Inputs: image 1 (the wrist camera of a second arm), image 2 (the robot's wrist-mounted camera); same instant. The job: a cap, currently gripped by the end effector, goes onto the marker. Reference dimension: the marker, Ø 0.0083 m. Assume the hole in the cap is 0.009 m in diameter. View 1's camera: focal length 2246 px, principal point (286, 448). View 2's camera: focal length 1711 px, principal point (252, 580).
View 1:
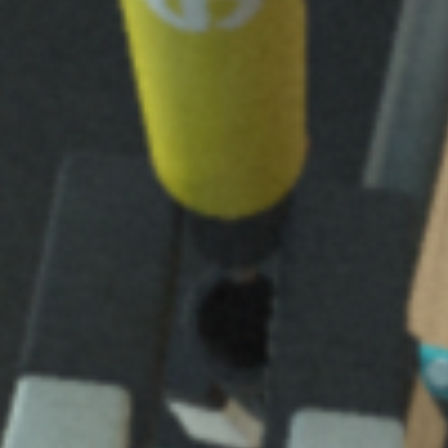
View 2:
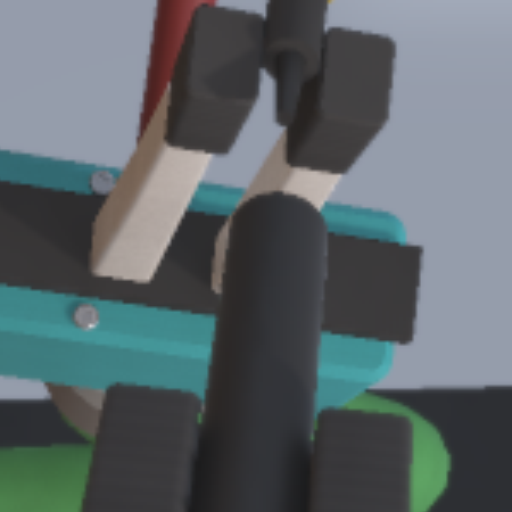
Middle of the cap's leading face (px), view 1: (245, 321)
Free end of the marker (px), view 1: (242, 268)
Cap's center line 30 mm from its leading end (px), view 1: (267, 354)
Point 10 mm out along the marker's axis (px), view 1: (246, 305)
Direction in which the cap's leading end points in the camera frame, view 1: [-0.06, -0.06, -1.00]
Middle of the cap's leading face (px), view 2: (278, 232)
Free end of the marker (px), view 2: (283, 118)
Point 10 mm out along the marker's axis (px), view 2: (277, 174)
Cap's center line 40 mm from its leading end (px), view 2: (253, 459)
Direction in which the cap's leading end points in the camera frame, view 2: [0.07, -0.72, 0.69]
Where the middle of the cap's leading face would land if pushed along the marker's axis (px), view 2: (293, 106)
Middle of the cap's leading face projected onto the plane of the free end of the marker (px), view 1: (236, 242)
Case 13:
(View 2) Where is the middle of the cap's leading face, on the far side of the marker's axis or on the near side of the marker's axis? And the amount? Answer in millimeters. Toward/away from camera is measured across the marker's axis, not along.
Near side, 2.1 mm
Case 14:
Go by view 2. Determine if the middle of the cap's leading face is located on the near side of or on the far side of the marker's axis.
Near side
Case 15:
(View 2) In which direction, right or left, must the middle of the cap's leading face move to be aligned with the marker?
Left
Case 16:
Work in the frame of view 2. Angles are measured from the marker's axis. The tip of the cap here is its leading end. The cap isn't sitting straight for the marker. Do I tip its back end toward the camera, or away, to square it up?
Away
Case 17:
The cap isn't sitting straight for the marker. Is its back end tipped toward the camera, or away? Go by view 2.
Toward
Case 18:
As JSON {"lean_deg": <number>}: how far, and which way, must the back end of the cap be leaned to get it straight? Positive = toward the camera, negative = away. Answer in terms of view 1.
{"lean_deg": 10}
